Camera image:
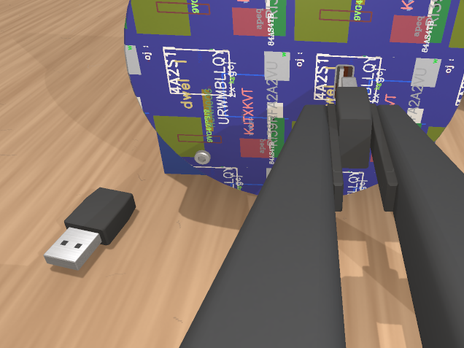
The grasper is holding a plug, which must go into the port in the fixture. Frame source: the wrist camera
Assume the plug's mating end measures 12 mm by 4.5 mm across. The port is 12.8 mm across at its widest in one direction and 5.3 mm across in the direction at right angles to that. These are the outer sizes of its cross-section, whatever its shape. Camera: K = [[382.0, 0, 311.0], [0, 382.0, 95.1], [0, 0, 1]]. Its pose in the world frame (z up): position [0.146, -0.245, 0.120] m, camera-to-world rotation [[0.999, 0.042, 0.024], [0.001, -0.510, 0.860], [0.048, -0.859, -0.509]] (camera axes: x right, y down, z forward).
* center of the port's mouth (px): (343, 82)
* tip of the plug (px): (347, 93)
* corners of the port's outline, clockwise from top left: (337, 65), (353, 66), (349, 99), (334, 98)
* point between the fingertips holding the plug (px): (350, 115)
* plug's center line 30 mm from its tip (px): (354, 144)
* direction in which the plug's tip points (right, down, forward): [0.03, -0.43, 0.90]
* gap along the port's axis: 8 mm
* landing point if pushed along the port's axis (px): (346, 82)
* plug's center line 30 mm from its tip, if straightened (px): (357, 153)

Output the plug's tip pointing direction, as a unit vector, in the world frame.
[0.03, 1.00, -0.09]

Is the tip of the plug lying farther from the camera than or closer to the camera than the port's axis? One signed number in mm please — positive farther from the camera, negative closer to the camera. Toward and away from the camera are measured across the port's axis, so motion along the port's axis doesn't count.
0

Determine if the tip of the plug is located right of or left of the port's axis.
right

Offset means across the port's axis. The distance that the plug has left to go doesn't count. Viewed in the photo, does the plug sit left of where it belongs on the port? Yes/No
No

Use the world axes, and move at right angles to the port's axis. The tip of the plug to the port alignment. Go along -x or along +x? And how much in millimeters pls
-x, 1 mm

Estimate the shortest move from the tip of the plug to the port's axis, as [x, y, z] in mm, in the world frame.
[-0.8, 0.0, -0.3]

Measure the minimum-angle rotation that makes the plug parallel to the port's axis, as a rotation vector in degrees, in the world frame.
[5, 0, 2]

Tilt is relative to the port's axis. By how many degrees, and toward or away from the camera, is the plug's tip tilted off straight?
5 degrees, away from the camera.

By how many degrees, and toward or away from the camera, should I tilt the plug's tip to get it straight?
5 degrees, toward the camera.

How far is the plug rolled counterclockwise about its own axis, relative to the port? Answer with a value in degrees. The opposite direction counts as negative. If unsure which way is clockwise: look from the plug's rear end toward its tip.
3
